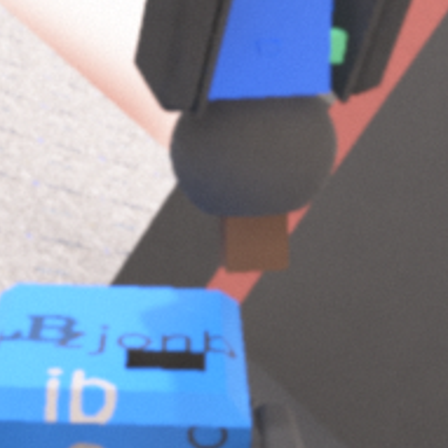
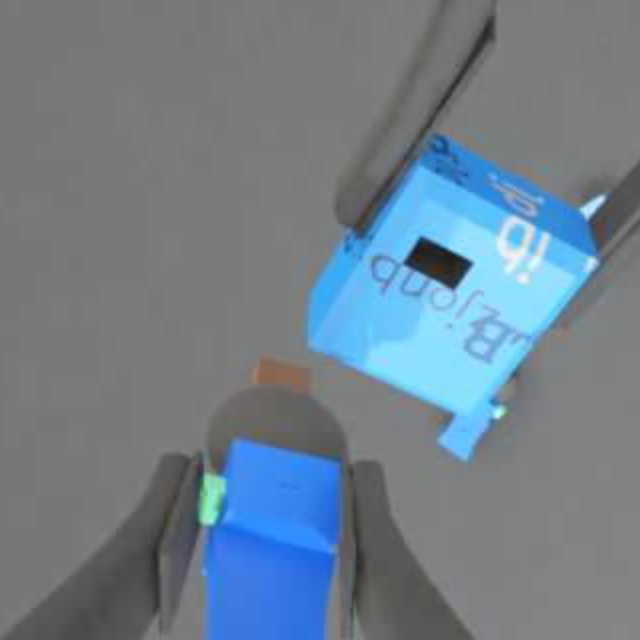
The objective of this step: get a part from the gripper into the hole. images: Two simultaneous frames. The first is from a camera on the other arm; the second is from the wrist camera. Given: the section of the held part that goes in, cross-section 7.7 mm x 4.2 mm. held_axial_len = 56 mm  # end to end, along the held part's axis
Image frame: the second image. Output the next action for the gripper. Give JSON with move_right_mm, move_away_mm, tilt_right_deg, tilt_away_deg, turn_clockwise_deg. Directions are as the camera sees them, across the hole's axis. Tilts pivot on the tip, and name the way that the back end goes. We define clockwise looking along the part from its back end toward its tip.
{"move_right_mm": 21.8, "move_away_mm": -17.7, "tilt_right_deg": 0, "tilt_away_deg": -7, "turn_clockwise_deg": 10}
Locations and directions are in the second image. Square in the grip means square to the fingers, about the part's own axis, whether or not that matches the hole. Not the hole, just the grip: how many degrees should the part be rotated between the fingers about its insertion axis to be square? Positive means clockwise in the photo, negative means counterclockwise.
-16°
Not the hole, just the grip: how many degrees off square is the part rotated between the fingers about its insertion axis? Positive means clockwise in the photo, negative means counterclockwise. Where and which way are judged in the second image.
16°
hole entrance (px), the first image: [165, 359]
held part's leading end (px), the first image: [253, 267]
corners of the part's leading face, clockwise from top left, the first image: [219, 265], [279, 260], [288, 269], [226, 274]
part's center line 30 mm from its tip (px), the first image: [253, 10]
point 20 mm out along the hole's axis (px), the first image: [172, 173]
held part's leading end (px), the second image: [281, 373]
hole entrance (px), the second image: [438, 263]
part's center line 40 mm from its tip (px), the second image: [267, 600]
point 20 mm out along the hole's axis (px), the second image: [447, 350]
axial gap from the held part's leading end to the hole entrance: 0.5 mm
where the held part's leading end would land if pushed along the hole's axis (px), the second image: [281, 371]
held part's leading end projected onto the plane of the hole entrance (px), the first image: [253, 271]
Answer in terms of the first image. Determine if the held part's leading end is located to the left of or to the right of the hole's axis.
right
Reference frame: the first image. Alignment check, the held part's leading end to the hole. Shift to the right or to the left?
left
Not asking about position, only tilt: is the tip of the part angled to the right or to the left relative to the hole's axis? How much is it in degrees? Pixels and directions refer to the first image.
right, 4°
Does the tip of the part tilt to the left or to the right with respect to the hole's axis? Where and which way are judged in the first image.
right
